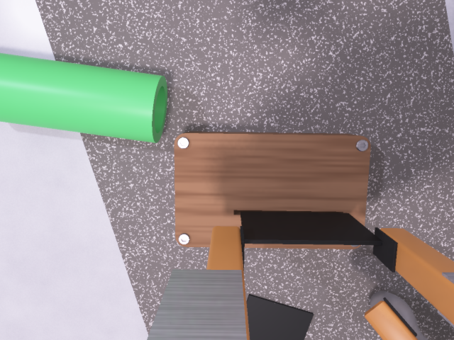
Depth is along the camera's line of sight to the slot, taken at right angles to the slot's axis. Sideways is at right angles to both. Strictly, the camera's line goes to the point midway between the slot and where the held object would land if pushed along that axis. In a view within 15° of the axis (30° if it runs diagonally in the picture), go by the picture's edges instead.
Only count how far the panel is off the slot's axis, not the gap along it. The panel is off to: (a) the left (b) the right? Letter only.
b

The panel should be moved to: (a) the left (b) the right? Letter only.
a

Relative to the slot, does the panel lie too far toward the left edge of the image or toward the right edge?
It lies too far toward the right edge.

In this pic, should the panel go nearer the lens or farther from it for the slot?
Nearer
